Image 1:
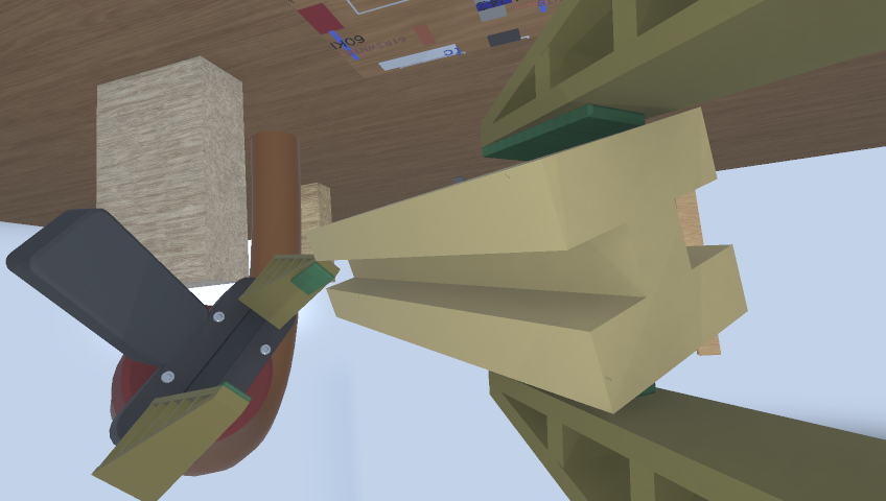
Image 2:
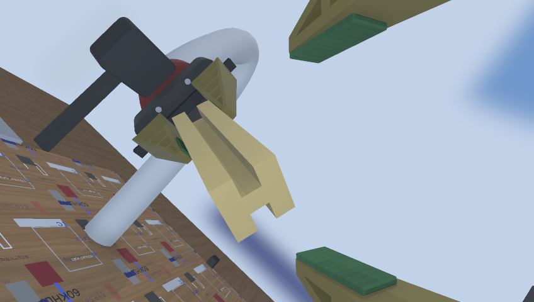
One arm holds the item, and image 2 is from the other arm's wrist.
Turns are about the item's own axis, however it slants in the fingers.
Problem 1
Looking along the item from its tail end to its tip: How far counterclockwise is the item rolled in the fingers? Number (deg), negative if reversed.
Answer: 18
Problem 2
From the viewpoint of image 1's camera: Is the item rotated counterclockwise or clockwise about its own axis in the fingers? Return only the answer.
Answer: Counterclockwise
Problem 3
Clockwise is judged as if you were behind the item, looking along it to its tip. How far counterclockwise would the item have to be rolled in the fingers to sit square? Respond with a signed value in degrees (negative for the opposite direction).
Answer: -18
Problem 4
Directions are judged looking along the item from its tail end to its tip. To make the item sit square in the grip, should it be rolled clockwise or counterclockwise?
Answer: Clockwise
